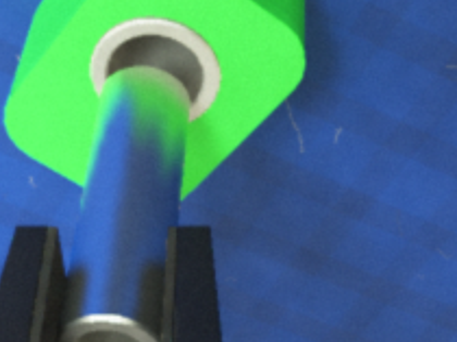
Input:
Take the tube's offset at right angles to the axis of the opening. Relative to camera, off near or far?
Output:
Far
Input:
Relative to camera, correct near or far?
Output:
Near
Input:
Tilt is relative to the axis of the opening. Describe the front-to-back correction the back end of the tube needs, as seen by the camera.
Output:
Leaning toward the camera
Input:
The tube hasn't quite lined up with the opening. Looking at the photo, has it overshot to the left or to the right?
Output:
It has overshot to the left.
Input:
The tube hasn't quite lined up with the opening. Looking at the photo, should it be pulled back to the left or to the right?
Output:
It should be pulled back to the right.
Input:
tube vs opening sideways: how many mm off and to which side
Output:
1 mm, left
